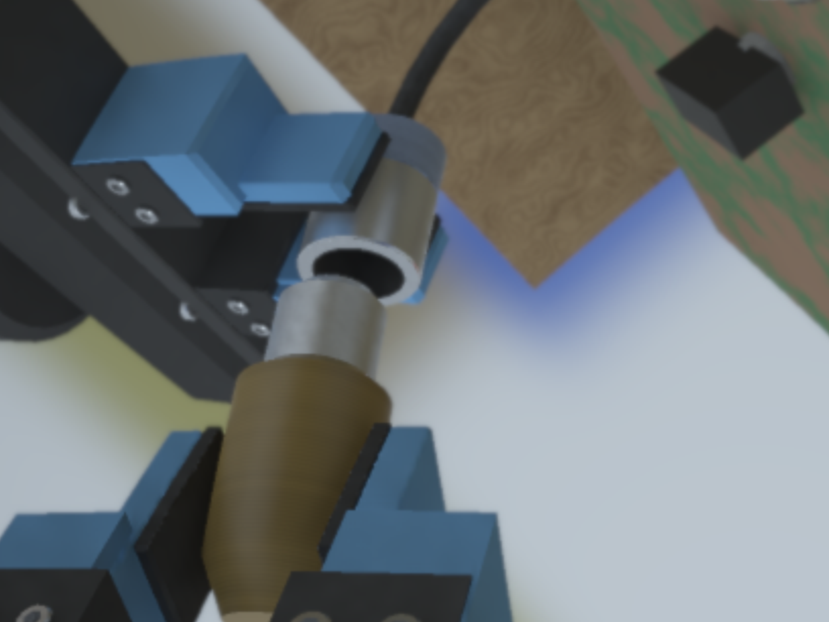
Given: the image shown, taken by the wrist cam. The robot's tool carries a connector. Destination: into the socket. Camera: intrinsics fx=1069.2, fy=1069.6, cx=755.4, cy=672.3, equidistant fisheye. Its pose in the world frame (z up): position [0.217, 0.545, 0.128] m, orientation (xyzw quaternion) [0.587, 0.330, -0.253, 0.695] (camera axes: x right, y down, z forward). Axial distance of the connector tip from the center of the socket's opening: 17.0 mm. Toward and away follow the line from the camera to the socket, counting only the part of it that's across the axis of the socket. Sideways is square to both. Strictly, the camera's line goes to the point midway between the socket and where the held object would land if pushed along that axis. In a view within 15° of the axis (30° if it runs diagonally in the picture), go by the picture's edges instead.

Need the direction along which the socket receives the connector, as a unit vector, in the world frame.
[-0.66, -0.39, -0.63]
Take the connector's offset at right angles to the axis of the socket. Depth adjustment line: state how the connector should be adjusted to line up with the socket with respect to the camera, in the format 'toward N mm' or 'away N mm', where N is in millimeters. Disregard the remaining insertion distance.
away 21.4 mm
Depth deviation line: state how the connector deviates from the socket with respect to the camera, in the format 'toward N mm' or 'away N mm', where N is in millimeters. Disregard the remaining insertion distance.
toward 21.4 mm
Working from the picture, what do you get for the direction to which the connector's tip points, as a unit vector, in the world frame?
[-0.66, -0.39, -0.63]
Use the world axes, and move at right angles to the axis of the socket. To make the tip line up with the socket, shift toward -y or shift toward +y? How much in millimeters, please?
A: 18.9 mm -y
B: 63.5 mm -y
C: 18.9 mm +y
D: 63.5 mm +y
A
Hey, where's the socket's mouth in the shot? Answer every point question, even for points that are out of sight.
[358, 274]
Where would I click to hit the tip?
[335, 296]
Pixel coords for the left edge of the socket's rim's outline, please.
[311, 265]
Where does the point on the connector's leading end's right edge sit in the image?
[373, 303]
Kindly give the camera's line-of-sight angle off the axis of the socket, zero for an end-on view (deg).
58.2°
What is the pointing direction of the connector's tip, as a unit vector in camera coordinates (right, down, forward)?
[0.03, -0.97, 0.22]
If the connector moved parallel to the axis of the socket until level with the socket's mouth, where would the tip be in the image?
[362, 187]
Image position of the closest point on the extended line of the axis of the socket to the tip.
[336, 375]
